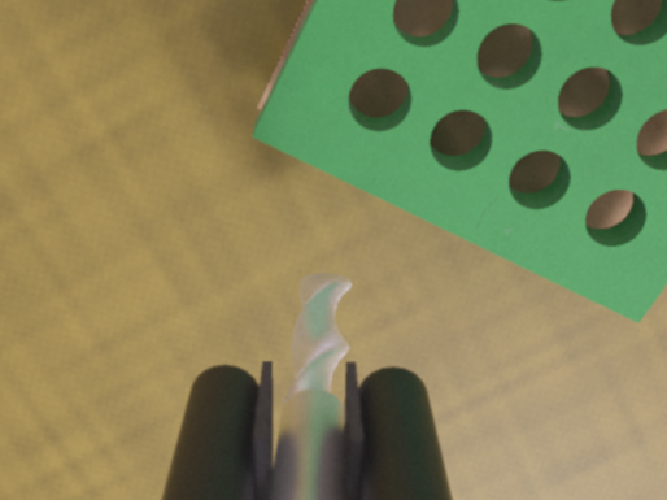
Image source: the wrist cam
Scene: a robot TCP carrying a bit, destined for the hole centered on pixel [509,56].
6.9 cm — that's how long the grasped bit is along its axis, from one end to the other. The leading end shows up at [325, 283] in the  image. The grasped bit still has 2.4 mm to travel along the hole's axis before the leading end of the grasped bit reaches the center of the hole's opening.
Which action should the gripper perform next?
Tilt the bit's tail end 3° right, pivoting on its leading end. Shift the bit 34.2 mm right and 25.4 mm closer to the camera. Then push it straight in.

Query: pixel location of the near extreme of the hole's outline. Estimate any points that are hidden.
[502, 24]

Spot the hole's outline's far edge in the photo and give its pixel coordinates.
[515, 88]

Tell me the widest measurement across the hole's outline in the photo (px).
69

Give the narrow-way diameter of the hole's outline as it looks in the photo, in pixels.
62

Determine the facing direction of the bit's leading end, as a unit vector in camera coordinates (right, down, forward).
[0.07, -0.49, 0.87]

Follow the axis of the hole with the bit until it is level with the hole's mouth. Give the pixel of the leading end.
[325, 277]

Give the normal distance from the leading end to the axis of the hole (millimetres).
42.6

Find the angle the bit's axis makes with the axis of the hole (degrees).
3
